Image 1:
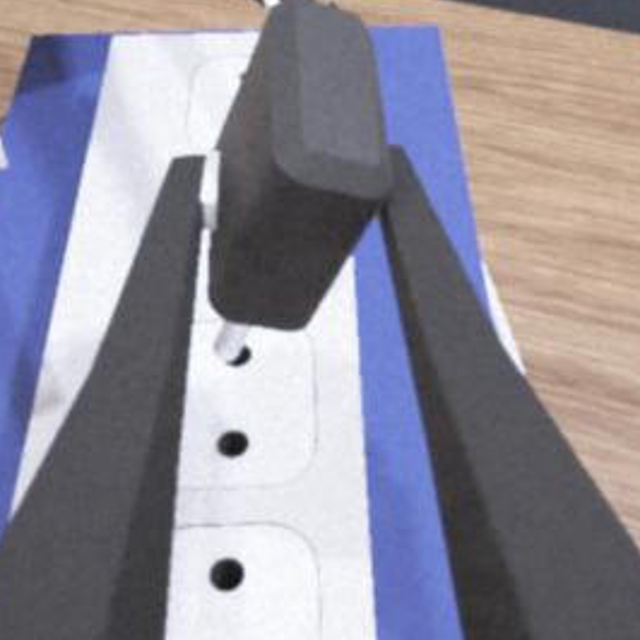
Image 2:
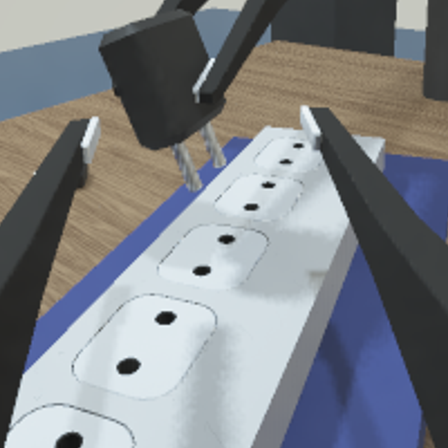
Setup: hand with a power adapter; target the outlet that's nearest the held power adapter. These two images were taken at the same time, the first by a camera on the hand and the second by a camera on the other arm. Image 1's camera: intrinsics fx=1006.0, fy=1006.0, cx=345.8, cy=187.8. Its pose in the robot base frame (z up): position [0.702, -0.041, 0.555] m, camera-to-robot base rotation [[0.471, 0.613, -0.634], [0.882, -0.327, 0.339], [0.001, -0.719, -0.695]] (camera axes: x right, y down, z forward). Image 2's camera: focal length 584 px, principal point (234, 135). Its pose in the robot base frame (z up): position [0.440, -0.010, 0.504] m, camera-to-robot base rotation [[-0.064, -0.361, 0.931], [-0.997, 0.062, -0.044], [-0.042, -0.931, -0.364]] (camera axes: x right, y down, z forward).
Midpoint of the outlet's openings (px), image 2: (215, 254)
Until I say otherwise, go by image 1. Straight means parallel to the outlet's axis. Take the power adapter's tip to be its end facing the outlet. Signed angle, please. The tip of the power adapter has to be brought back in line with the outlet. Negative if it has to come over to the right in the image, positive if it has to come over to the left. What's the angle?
-21°
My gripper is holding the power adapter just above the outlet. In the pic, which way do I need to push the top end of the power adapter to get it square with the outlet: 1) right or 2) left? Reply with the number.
2
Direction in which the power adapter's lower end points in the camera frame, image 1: [-0.37, 0.66, 0.66]
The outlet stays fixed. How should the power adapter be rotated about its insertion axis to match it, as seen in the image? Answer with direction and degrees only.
clockwise 2 degrees
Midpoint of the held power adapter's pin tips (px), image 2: (209, 177)
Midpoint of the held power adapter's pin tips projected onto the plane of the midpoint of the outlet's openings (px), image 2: (214, 253)
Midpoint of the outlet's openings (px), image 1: (235, 397)
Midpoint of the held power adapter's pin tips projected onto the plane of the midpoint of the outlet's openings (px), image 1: (237, 397)
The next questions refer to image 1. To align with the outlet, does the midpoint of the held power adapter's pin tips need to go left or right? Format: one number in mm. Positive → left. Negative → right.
0.3
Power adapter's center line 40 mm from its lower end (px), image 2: (157, 53)
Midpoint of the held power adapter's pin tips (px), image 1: (224, 301)
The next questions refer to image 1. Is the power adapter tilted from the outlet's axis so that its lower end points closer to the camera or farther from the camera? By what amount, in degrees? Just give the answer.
Farther, 5°
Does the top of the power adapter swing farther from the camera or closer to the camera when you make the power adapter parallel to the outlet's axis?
Farther
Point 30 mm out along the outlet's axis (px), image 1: (220, 289)
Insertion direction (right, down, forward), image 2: [0.04, 0.93, 0.36]
